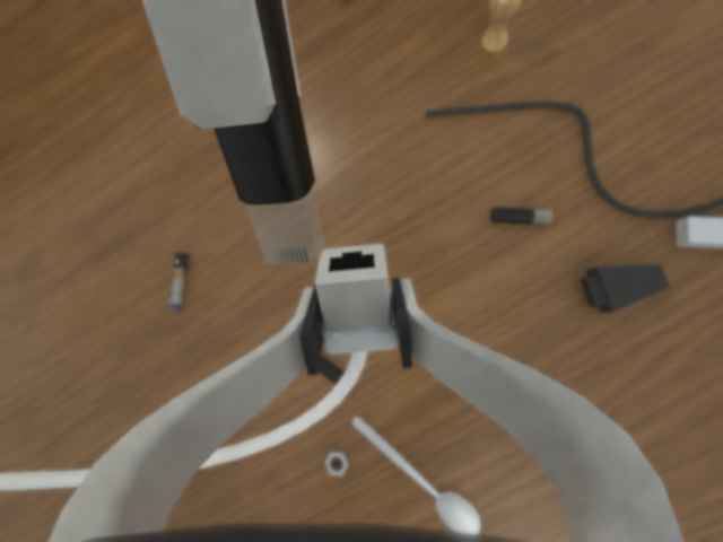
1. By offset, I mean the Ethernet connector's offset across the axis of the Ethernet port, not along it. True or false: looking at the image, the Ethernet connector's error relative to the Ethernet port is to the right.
False
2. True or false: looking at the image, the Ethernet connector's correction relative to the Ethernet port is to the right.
True
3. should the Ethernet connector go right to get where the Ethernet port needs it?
yes
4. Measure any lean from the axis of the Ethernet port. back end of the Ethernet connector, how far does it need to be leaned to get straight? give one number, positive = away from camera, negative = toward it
+3.8°
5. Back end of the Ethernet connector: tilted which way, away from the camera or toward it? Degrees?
Toward the camera, 3.8°
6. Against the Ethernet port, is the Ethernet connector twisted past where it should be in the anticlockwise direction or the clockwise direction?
clockwise
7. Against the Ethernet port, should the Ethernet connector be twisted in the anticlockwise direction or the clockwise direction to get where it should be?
anticlockwise
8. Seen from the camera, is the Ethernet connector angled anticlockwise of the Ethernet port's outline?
No
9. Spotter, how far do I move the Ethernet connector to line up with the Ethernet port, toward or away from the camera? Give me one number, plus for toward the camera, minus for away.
-11.8 mm
